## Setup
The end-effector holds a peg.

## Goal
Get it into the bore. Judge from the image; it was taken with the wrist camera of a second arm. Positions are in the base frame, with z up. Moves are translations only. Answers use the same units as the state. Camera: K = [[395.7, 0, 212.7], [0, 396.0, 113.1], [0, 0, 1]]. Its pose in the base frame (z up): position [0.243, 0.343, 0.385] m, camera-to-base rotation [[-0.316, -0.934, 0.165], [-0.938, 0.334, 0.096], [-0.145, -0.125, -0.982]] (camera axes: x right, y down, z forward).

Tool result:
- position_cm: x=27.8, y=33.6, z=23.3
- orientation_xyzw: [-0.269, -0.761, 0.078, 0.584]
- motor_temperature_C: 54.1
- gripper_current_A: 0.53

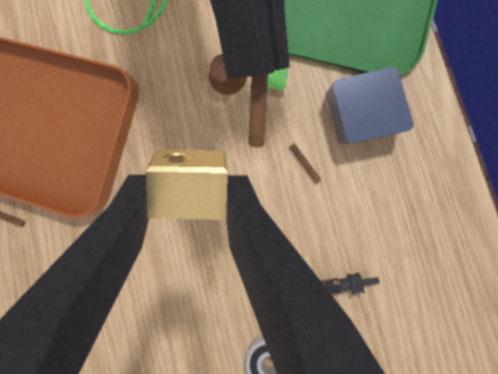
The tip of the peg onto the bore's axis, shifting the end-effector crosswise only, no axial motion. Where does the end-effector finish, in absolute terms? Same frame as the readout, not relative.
x=28.2, y=36.5, z=25.2
